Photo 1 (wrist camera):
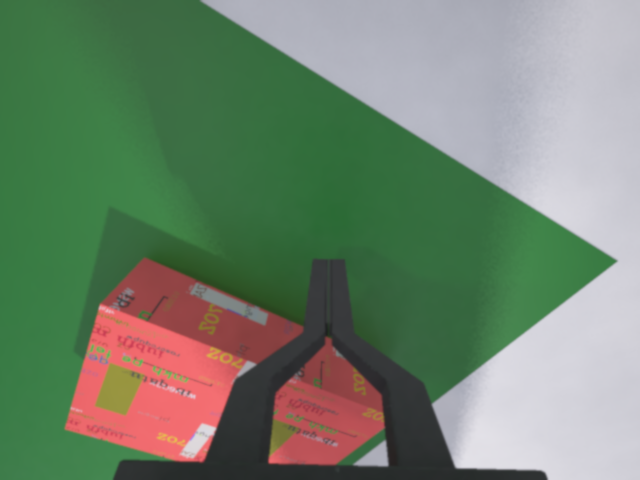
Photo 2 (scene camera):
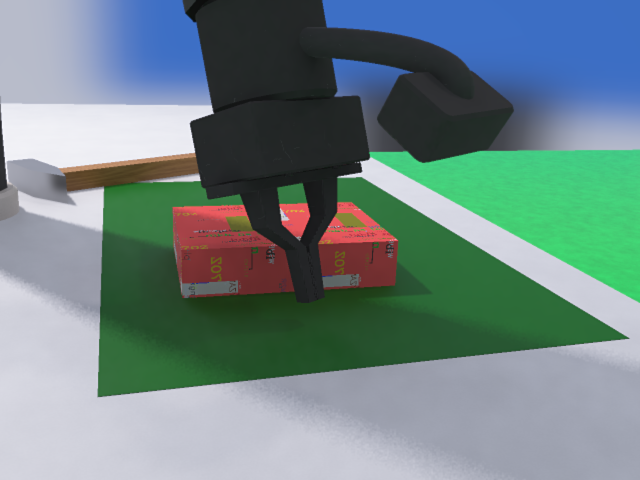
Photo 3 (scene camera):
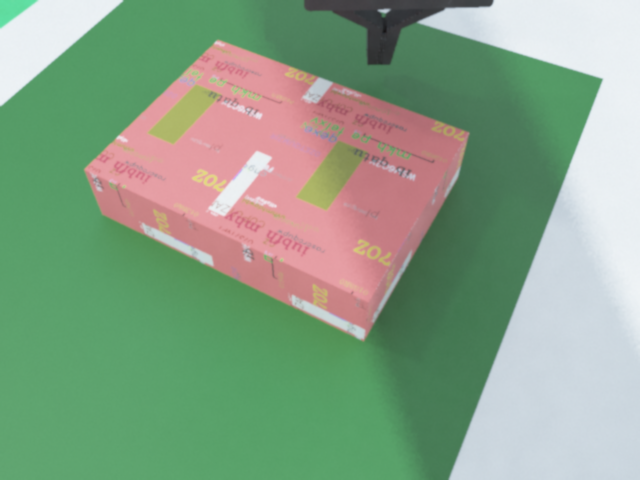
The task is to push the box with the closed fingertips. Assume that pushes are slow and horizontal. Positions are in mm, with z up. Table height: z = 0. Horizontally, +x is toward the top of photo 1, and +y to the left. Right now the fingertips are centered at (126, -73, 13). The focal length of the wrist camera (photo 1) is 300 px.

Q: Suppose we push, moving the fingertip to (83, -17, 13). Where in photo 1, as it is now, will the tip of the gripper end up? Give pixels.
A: (206, 340)

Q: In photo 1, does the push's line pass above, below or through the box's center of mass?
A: Above it

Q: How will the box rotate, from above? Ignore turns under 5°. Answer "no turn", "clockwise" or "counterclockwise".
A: counterclockwise
